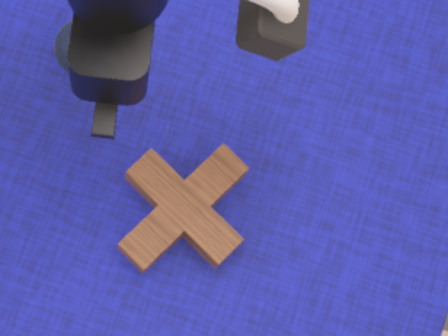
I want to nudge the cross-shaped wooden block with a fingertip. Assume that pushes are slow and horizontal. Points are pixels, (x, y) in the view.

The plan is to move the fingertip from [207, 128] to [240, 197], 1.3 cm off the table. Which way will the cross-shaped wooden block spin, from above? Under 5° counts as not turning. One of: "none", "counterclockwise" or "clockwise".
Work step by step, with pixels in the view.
In the view, it goes mostly down.
The center of mass is at [183, 208].
The push's line passes right of the center of mass.
Pushing down, right of the center of mass, turns it clockwise.
Answer: clockwise
